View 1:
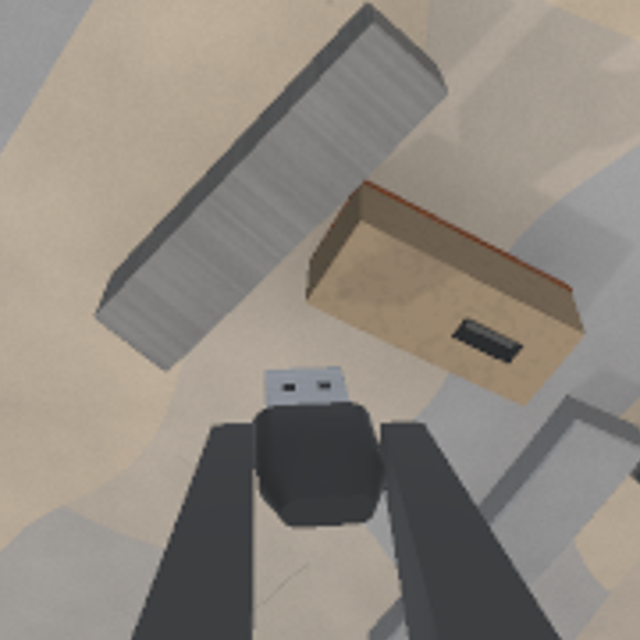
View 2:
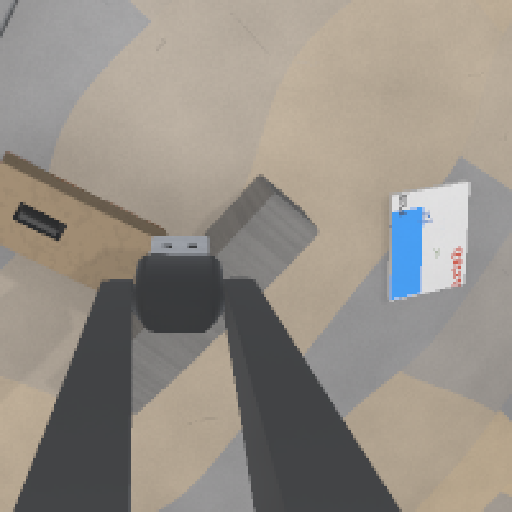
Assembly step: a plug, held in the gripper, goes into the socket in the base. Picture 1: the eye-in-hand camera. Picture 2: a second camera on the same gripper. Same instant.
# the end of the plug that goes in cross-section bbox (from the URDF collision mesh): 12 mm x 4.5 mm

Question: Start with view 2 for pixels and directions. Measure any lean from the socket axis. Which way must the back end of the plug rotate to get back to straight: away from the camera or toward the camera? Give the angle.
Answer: Toward the camera, 5°
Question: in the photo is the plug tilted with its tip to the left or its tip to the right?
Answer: right
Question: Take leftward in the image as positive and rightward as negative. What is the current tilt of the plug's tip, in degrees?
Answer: -10°
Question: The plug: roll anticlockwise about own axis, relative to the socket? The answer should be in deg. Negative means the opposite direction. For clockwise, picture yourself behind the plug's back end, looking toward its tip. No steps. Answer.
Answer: 28
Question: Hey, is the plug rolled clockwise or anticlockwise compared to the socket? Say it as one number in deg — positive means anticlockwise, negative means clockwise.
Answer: 28
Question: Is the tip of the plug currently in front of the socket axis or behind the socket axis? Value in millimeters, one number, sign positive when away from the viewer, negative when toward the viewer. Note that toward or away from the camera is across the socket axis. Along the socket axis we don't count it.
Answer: 6.1
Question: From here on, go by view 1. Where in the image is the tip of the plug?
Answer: [302, 379]
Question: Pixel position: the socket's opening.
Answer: [487, 341]
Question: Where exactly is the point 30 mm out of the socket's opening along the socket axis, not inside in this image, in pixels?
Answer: [508, 461]
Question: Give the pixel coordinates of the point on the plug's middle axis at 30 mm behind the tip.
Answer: [326, 499]
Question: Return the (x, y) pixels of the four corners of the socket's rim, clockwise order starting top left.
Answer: [465, 316], [524, 345], [508, 364], [450, 336]
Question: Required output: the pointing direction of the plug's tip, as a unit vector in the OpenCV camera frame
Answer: [-0.07, -0.28, 0.96]
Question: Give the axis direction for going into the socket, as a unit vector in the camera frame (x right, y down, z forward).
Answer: [0.09, -0.38, 0.92]
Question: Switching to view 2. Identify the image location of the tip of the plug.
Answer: [179, 244]
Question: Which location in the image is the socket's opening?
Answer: [39, 221]
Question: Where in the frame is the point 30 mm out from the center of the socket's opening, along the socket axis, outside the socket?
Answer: [32, 265]
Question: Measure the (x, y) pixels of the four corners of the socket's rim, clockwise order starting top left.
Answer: [20, 201], [67, 224], [58, 241], [11, 218]
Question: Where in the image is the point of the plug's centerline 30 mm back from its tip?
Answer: [177, 313]
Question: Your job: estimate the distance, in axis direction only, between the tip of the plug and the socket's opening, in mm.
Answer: 14.2 mm
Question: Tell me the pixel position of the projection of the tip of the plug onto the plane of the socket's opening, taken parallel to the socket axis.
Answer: [170, 226]
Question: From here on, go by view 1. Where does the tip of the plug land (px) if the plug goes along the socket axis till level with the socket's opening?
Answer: [307, 327]
